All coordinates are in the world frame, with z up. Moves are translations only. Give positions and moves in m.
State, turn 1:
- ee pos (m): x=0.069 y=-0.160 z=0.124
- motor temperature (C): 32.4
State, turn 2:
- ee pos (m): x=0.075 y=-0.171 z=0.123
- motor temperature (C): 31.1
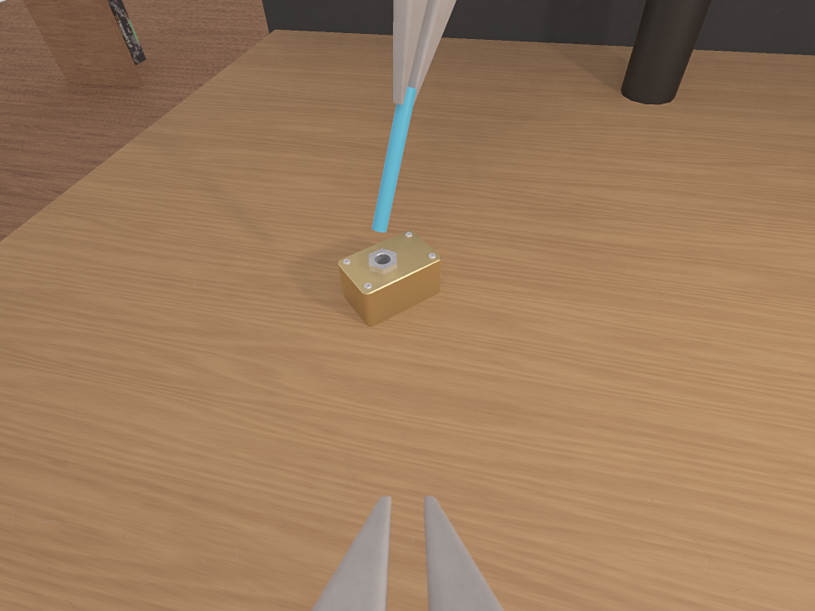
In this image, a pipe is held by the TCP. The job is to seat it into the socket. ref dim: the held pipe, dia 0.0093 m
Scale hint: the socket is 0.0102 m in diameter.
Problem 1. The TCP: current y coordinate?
-0.171 m

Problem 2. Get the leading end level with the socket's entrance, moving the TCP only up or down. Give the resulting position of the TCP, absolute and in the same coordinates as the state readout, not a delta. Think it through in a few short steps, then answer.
Now at x=0.075 y=-0.171 z=0.123
Move by x=0.000 y=0.000 z=-0.023
x: 0.075 + 0.000 = 0.075
y: -0.171 + 0.000 = -0.171
z: 0.123 - 0.023 = 0.100
Final answer: x=0.075 y=-0.171 z=0.100

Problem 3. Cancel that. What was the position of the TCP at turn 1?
x=0.069 y=-0.160 z=0.124
